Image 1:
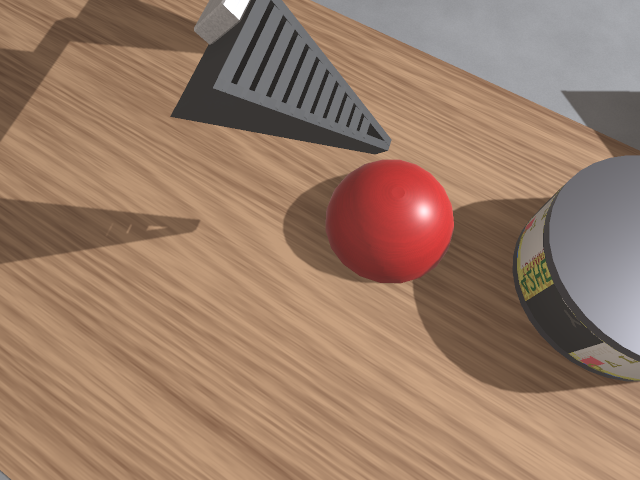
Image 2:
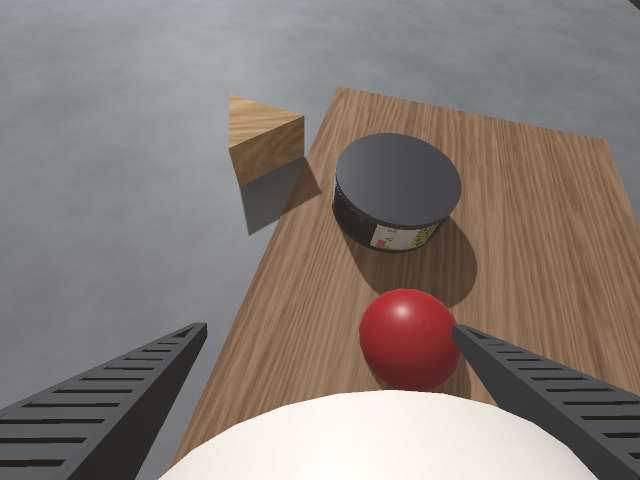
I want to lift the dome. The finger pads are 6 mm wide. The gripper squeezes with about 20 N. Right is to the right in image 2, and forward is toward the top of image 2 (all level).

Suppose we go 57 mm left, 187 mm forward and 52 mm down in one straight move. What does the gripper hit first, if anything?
The can
